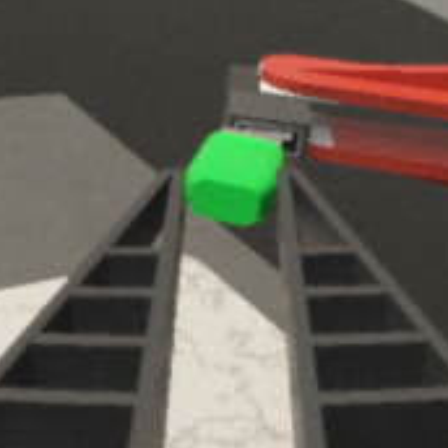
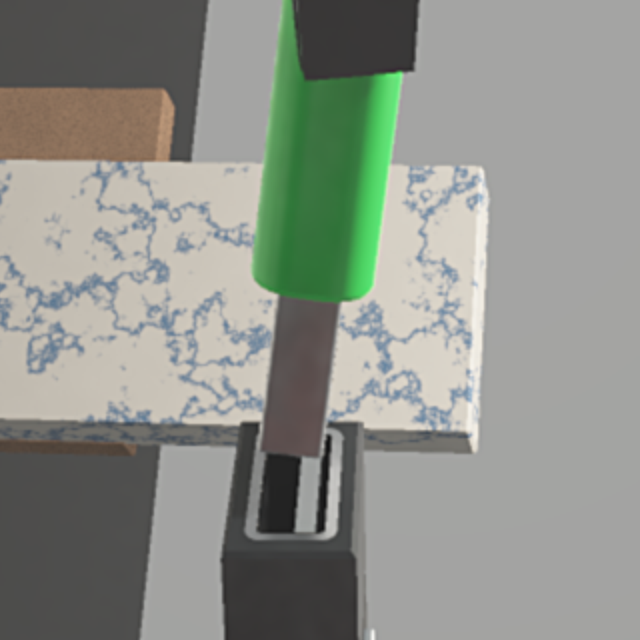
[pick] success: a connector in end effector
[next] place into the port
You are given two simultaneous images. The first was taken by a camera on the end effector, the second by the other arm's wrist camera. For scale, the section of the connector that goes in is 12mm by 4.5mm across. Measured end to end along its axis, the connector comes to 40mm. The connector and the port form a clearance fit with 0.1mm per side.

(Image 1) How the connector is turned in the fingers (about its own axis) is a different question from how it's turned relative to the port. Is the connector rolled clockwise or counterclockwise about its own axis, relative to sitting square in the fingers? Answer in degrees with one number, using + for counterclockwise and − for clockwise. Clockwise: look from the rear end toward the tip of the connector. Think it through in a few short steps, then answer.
Across its tip, its midline runs from (221, 137) to (281, 149)
Square in the fingers, that would run from (220, 142) to (281, 143)
So it's rolled about 11° clockwise
So: -11
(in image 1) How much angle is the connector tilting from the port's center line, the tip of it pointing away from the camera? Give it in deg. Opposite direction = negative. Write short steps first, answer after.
Tip at (251, 143)
30 mm back along its center line: (232, 184)
If it were straight, that would be at (254, 211)
The difference has a component of 26.2 px towards the camera
At about 5.45 px/mm, that's 26.2 / 5.45 = 4.8 mm
Its rear end leans asin(4.8 / 30) = 9° that way, so its tip points away from the camera
So: 9
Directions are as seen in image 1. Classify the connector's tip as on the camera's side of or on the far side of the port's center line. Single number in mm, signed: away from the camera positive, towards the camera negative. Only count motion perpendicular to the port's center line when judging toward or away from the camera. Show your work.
Image 1: tip at (251, 143), port at (267, 139)
Image 2: tip at (295, 420), port at (295, 482)
Let g be the gap along the axis, d the offset away from image 1's camera, and s the offset to the right in image 1
s ≈ -3.3 mm
In image 1 it looks 0.5 mm out along the axis: 0.37 g + 0.93 d + 0.02 s = 0.5
In image 2 it looks 4.4 mm out along the axis: 0.82 g - 0.09 d - 0.56 s = 4.4
Solving: g = 3.0 mm, d = -0.6 mm
So: -0.6
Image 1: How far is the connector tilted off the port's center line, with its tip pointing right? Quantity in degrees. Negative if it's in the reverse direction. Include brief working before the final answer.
Tip at (251, 143)
30 mm back along its center line: (232, 184)
If it were straight, that would be at (254, 211)
The difference has a component of 20.4 px left
At about 6.06 px/mm, that's 20.4 / 6.06 = 3.4 mm
Its rear end leans asin(3.4 / 30) = 7° that way, so its tip points right
So: 7
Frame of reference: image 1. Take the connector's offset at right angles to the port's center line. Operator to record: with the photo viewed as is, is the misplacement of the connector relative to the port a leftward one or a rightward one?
Leftward
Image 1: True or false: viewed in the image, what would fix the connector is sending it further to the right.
True
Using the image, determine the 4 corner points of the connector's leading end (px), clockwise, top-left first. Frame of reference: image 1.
(223, 126), (283, 138), (278, 160), (219, 148)
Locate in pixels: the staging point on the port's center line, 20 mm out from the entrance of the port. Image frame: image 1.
(271, 180)
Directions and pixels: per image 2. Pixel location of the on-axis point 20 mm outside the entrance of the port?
(287, 232)
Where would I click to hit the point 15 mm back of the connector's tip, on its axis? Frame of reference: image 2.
(319, 224)
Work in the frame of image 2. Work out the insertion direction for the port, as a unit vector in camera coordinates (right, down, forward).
[0.00, 0.91, 0.41]
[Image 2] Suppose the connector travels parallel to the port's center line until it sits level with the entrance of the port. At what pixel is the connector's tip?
(296, 456)
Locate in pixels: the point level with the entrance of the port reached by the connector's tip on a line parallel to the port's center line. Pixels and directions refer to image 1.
(250, 137)
